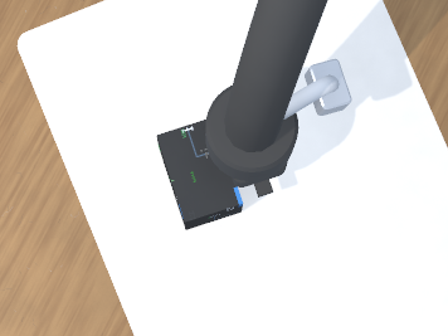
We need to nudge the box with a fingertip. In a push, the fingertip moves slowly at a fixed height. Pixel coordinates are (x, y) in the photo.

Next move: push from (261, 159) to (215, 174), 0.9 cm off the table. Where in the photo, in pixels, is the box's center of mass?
(199, 174)

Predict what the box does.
It slides along with almost no turn.
